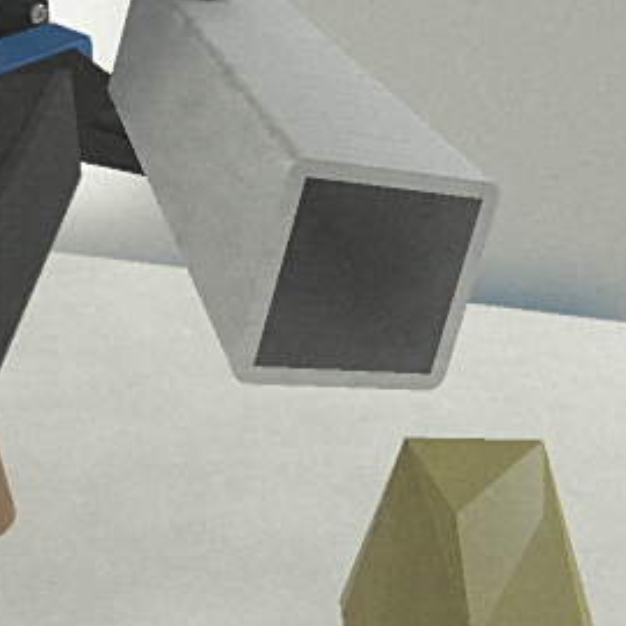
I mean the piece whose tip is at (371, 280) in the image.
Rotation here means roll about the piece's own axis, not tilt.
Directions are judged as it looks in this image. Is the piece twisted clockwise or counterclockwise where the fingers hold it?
Clockwise
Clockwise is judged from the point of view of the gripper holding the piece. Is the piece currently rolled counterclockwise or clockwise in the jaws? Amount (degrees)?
18° counterclockwise
